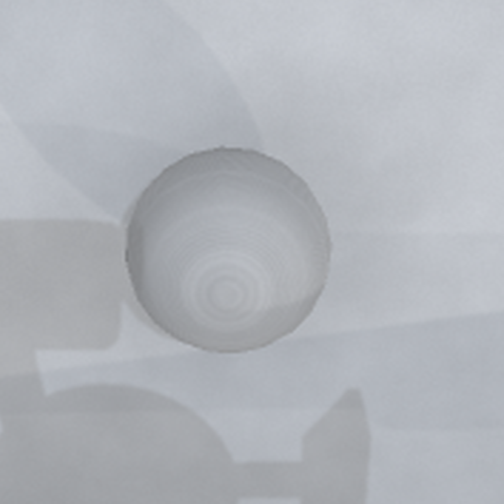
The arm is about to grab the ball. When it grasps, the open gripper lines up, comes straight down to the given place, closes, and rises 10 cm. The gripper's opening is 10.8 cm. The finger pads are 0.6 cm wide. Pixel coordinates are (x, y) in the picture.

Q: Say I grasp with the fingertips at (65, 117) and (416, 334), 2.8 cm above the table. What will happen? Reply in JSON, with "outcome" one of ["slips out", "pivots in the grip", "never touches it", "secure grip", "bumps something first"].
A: {"outcome": "secure grip"}
